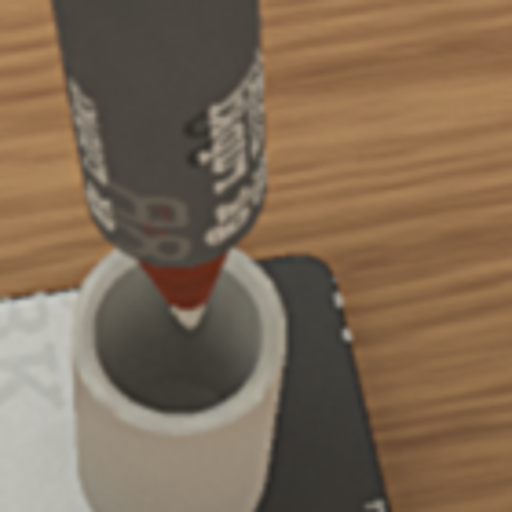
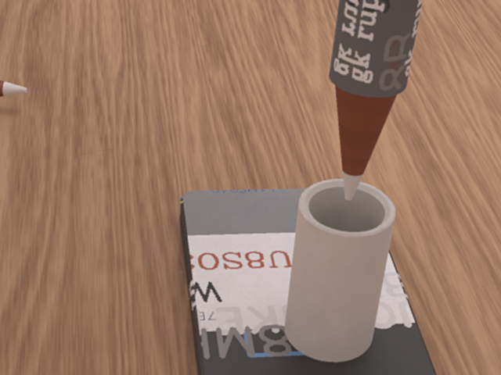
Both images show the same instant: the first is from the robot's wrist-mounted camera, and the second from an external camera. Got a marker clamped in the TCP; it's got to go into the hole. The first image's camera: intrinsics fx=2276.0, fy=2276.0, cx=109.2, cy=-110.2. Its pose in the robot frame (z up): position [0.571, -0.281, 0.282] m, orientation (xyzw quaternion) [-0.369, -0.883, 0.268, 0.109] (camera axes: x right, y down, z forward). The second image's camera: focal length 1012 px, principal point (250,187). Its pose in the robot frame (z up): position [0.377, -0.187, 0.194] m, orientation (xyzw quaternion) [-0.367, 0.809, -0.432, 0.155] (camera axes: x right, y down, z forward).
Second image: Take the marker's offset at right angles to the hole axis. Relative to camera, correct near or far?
Far
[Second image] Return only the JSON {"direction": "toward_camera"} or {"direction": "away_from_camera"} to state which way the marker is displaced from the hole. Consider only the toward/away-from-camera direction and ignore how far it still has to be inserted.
{"direction": "toward_camera"}
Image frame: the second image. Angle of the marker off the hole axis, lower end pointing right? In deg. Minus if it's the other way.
0
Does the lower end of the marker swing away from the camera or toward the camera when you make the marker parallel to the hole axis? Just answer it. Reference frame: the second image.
Away
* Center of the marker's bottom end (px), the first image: (190,319)
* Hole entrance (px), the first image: (178,329)
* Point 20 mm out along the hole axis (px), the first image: (182,251)
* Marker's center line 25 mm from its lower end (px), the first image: (178,214)
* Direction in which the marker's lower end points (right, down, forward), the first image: [0.07, 0.57, 0.82]
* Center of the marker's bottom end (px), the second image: (348,198)
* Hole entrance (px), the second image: (347,205)
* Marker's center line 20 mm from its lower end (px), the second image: (360,124)
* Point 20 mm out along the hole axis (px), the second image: (357,135)
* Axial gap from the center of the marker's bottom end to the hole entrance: 3.0 mm
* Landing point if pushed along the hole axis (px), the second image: (347,208)
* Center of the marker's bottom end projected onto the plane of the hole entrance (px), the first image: (189,330)
